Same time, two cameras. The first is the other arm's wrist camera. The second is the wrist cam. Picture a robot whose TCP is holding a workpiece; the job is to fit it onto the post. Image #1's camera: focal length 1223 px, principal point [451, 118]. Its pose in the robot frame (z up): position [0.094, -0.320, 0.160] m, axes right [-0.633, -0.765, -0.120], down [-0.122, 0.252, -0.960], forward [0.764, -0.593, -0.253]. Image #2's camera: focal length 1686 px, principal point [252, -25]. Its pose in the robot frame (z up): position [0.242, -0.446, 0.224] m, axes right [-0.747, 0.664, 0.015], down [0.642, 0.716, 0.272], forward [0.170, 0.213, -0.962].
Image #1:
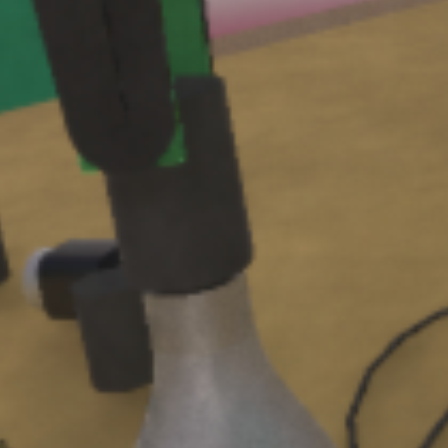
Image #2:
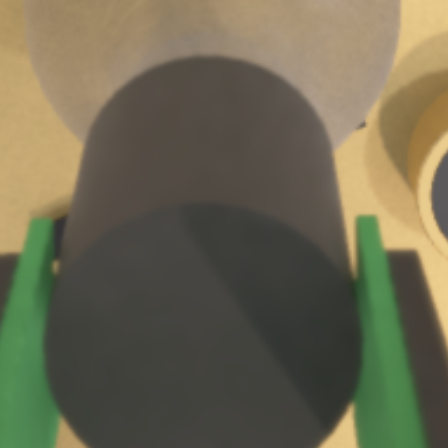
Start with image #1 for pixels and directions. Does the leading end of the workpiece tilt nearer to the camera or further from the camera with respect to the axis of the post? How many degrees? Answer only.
0 degrees
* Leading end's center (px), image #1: [190, 267]
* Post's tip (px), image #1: [192, 273]
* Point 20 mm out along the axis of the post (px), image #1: [172, 164]
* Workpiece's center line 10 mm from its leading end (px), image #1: [180, 213]
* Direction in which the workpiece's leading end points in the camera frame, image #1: [0.12, 0.96, 0.25]
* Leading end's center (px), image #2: [208, 175]
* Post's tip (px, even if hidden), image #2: [208, 167]
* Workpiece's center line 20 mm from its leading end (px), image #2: [205, 276]
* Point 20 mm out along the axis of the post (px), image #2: [205, 266]
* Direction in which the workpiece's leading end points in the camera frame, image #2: [-0.01, -0.27, 0.96]
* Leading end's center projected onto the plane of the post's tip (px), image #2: [208, 169]
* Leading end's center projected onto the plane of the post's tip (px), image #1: [191, 274]

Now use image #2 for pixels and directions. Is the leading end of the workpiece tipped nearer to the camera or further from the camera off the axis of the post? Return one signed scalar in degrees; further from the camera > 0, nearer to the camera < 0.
0
